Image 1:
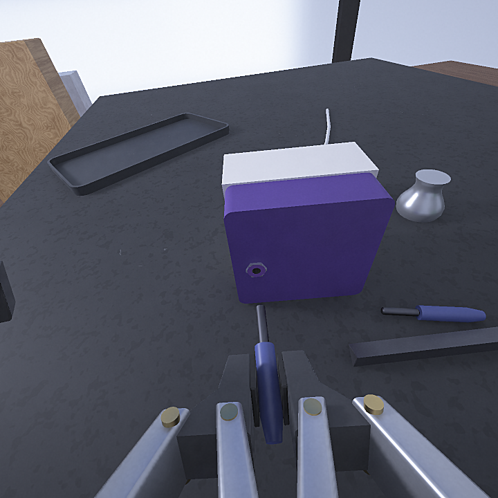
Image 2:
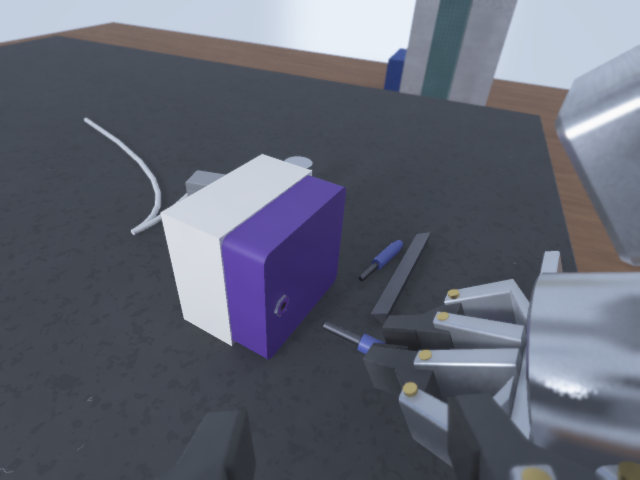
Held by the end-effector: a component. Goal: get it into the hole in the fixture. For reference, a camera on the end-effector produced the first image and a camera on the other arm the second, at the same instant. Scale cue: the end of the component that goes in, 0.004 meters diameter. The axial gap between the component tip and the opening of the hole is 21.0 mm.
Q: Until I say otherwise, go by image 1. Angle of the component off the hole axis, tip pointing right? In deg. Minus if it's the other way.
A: -1

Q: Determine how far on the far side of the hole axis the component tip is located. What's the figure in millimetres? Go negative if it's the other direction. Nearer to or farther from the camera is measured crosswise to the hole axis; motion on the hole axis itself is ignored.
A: -0.7
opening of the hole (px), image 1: (256,270)
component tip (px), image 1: (260,306)
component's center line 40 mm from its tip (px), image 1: (271,412)
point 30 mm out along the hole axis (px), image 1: (260,326)
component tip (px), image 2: (323,324)
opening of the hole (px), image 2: (283,306)
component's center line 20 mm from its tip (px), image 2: (365,344)
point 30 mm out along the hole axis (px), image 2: (341,334)
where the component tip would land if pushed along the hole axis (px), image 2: (283,304)
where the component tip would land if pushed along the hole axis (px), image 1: (257,269)
